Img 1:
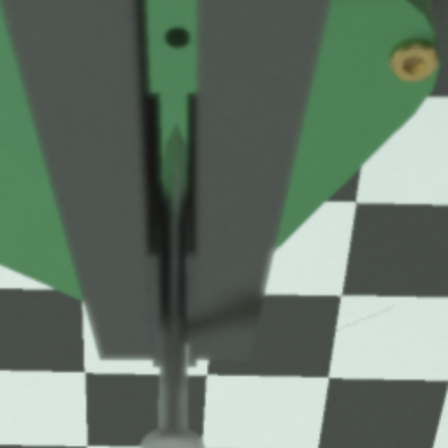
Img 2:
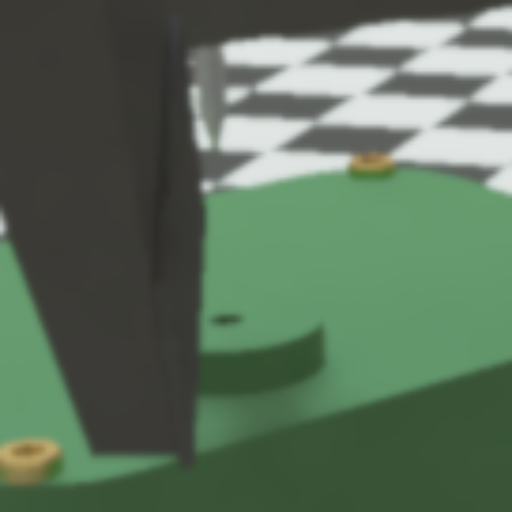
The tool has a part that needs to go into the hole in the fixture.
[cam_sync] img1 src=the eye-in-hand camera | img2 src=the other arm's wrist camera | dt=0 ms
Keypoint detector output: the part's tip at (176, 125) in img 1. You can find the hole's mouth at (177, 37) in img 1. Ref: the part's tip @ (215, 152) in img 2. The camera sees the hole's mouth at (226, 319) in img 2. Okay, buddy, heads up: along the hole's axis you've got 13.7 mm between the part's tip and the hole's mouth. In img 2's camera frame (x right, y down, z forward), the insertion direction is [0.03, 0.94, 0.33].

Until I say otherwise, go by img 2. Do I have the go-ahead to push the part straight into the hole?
Yes. It's lined up and straight, so guide it straight in.
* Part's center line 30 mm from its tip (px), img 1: (173, 359)
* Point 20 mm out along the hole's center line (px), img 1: (176, 168)
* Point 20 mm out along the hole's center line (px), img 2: (212, 73)
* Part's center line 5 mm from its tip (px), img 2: (212, 89)
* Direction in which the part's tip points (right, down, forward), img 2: [0.03, 0.94, 0.33]
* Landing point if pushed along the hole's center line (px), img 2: (225, 319)
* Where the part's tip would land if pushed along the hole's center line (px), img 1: (177, 38)
